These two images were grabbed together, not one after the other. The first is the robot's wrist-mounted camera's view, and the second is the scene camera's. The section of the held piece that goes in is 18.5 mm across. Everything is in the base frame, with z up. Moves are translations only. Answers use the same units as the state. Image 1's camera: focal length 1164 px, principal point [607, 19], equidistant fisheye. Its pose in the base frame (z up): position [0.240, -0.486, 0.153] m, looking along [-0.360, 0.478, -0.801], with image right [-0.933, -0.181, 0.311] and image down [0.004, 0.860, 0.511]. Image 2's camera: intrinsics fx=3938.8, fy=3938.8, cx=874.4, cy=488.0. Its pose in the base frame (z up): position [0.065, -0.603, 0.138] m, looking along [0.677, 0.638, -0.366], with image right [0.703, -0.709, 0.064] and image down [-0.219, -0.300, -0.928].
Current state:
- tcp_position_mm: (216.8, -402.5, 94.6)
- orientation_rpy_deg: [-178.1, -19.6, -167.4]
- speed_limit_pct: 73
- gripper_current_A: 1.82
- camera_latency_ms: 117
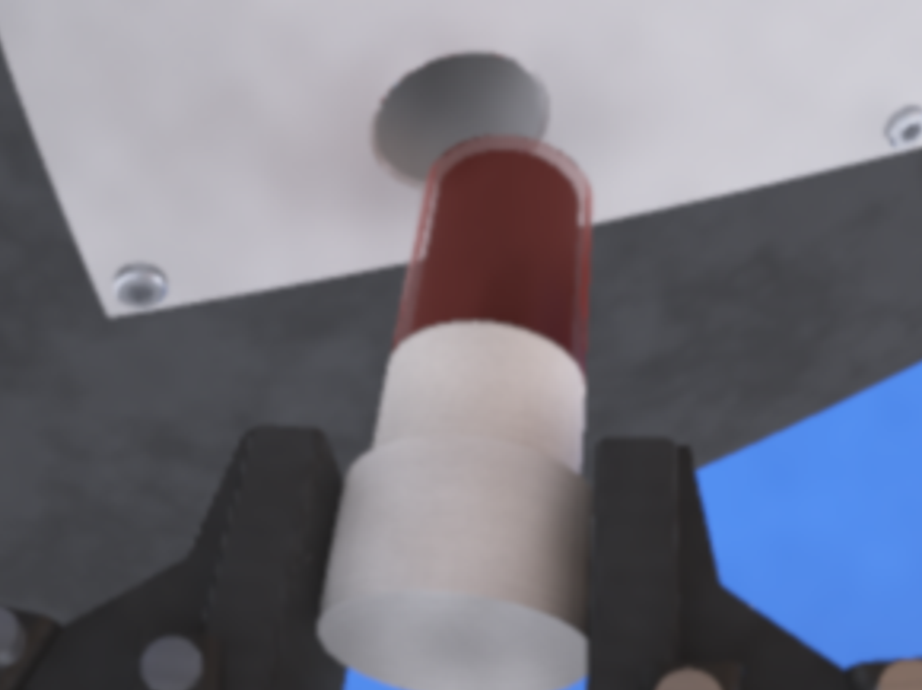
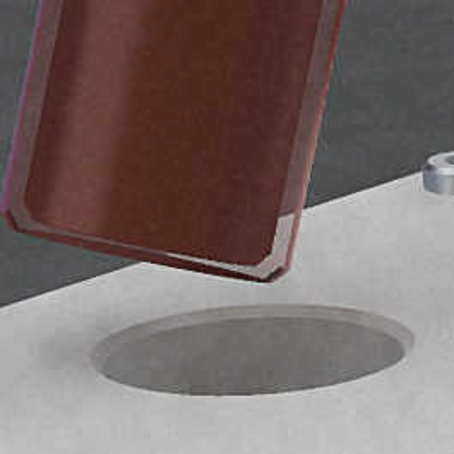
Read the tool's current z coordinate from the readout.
94.6
